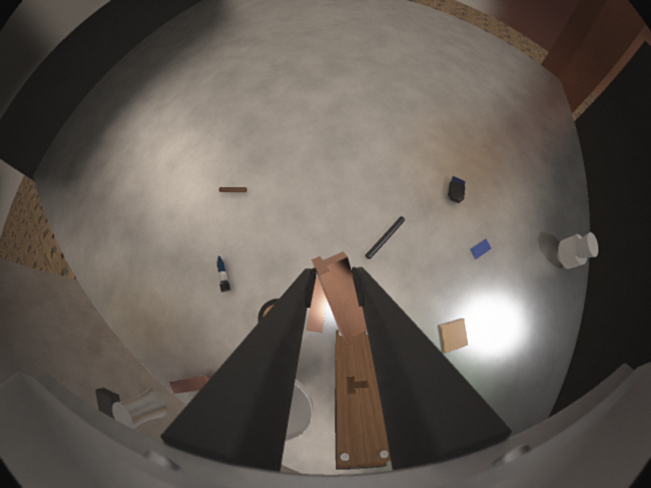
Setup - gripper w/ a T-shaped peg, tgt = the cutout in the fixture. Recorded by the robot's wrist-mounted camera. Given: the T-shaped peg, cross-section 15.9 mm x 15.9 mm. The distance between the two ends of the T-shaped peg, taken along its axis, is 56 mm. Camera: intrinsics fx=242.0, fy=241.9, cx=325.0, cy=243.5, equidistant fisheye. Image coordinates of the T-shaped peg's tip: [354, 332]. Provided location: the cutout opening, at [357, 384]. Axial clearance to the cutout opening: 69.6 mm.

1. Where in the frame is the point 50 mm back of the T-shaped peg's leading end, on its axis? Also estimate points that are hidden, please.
[333, 269]

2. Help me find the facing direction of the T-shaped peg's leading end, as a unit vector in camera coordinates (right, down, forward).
[0.28, 0.84, 0.47]

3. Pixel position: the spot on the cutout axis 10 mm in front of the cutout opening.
[358, 378]

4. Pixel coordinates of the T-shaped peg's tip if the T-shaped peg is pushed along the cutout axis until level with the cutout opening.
[349, 384]

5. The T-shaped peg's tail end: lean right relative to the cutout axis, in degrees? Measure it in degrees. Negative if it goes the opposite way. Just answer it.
-14.7

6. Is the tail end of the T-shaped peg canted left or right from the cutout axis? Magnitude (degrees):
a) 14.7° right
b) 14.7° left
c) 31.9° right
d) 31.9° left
b

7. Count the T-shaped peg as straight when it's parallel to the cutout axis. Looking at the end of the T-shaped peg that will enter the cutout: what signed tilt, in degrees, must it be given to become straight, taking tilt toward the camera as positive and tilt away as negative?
3.7°

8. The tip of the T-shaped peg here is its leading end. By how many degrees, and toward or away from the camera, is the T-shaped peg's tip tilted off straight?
3.7 degrees, away from the camera.

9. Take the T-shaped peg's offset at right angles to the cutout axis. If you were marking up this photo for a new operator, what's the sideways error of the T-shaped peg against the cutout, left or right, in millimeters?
Left, 7.0 mm

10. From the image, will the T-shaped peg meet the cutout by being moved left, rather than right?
No

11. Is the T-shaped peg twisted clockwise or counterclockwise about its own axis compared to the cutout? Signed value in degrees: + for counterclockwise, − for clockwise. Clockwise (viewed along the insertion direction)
19.4

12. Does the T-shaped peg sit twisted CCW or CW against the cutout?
It sits twisted 19.4° CCW.
